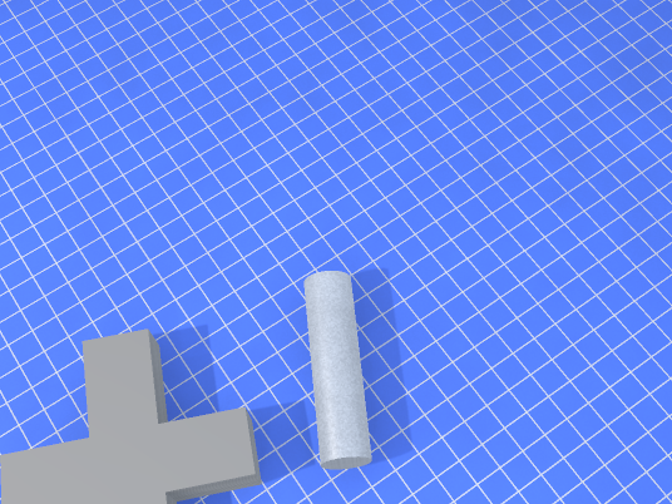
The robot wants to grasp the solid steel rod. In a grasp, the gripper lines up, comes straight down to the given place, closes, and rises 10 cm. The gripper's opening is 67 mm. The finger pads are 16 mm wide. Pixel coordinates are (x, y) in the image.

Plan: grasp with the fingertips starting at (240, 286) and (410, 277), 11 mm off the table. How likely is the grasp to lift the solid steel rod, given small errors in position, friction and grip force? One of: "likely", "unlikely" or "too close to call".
too close to call
